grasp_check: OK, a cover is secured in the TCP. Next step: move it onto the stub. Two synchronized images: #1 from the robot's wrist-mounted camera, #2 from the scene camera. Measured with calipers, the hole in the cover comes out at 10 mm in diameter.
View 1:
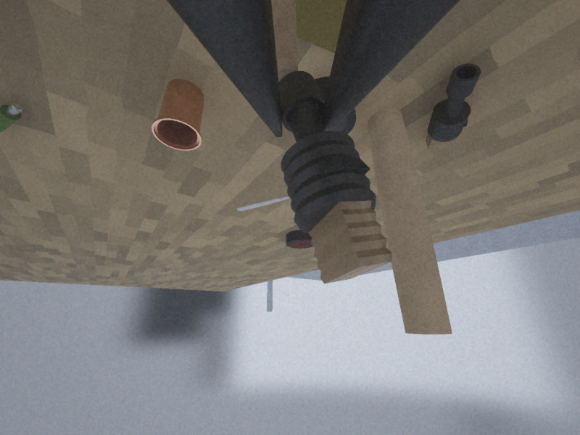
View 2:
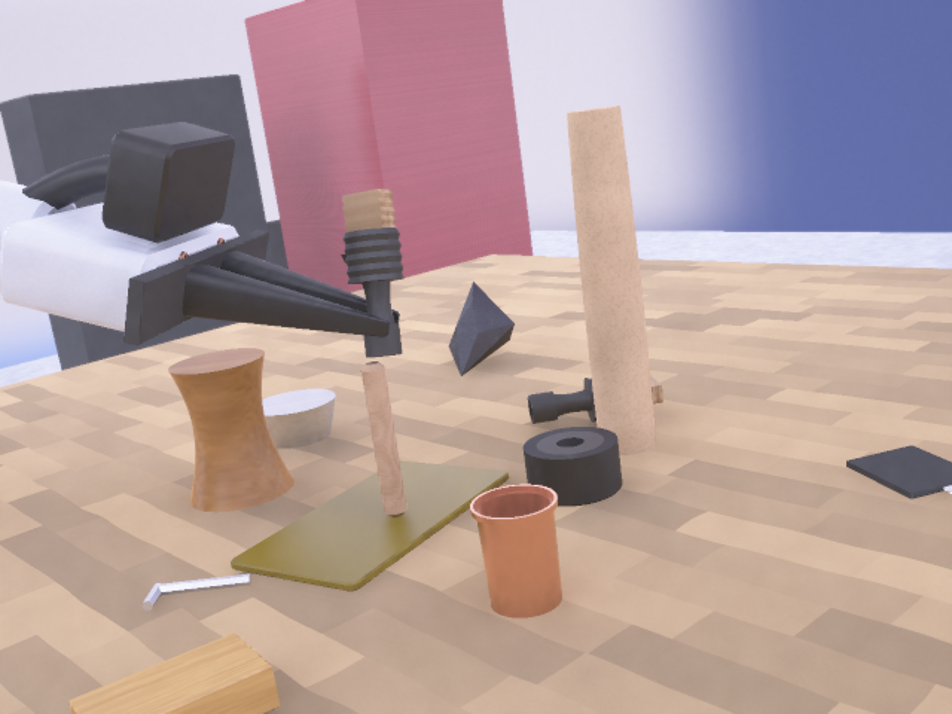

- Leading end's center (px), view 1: x=295, y=90
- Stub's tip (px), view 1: x=284, y=76
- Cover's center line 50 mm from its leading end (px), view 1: x=338, y=224
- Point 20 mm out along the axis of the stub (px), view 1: x=284, y=123
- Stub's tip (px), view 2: x=371, y=363
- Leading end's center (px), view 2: x=384, y=355
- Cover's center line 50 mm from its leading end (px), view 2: x=370, y=226
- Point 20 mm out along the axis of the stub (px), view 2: x=363, y=312
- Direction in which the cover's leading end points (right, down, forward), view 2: [0.10, 0.99, 0.04]
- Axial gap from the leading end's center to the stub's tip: 2 mm
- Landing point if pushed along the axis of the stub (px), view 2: x=384, y=359
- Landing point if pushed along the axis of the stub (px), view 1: x=295, y=87
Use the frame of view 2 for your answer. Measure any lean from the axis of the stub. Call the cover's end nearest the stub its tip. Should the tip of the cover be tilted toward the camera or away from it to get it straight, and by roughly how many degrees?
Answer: Away from the camera, 11°
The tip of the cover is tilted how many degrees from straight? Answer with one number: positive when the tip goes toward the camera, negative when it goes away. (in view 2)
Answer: +11°
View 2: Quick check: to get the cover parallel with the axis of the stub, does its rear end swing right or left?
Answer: Left
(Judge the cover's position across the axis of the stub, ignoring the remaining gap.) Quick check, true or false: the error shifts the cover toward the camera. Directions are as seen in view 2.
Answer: False
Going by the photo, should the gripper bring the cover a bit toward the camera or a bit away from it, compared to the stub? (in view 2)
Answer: A bit toward the camera, 2 mm.
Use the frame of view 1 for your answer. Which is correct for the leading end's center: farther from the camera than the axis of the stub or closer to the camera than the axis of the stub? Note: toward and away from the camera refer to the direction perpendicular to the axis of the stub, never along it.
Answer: Farther
